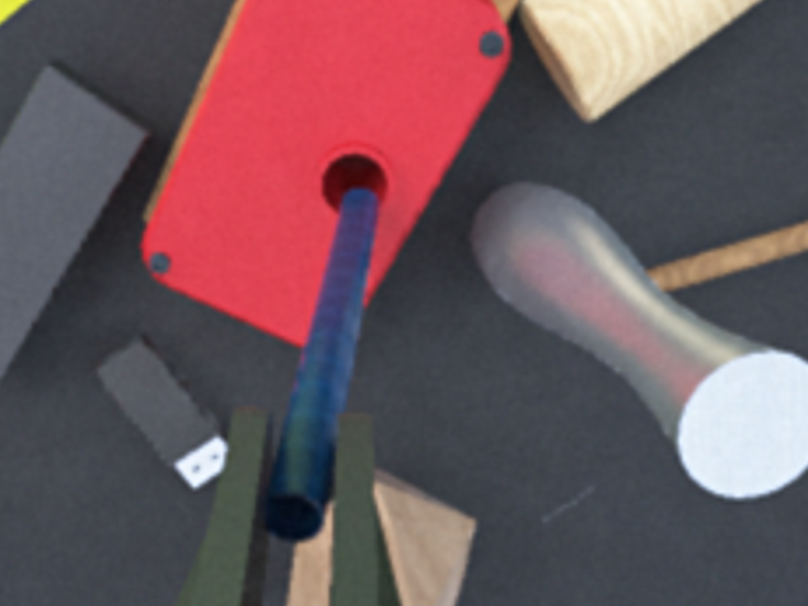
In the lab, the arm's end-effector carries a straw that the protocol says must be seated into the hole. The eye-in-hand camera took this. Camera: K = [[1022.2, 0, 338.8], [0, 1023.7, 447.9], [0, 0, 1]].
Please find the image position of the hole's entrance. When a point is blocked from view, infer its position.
(354, 186)
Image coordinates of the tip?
(360, 207)
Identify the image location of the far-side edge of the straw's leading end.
(360, 225)
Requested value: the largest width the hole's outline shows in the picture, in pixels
67
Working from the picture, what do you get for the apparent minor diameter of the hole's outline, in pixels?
64
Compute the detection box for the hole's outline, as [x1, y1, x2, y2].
[321, 153, 387, 217]
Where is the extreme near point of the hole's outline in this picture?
(354, 153)
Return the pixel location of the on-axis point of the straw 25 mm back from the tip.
(350, 255)
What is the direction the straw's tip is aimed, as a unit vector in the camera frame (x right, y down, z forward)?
[0.10, -0.56, 0.82]
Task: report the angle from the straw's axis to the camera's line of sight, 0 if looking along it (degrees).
22
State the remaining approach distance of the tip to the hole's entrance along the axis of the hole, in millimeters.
3.9 mm
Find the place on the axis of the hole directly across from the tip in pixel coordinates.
(354, 192)
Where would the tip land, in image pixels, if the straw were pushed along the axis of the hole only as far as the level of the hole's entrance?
(360, 200)
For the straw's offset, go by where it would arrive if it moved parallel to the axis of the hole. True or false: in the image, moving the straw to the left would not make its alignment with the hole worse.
True
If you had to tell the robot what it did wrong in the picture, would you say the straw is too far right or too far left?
I'd say it's too far right.
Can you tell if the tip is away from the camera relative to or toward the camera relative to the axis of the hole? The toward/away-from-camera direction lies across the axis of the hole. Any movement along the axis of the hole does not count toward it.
Away
